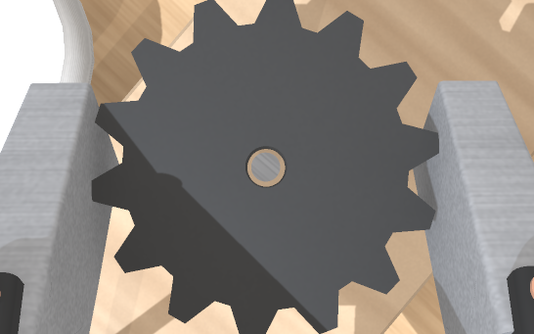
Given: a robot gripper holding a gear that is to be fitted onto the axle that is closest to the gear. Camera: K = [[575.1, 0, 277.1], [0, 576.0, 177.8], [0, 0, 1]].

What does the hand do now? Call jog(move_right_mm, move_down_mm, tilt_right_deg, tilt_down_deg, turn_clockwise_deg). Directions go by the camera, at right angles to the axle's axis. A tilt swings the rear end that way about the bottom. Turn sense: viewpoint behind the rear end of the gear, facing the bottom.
jog(-0.1, -0.3, 0, 0, 0)

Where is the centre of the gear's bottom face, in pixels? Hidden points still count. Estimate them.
[266, 167]

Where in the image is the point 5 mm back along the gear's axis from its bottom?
[266, 167]

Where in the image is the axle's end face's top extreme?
[265, 152]

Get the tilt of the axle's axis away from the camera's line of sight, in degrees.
1°

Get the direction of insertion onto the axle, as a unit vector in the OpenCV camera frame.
[-0.02, 0.00, 1.00]

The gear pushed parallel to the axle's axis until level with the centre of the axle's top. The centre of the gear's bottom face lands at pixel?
[266, 168]

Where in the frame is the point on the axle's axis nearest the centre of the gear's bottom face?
[265, 165]
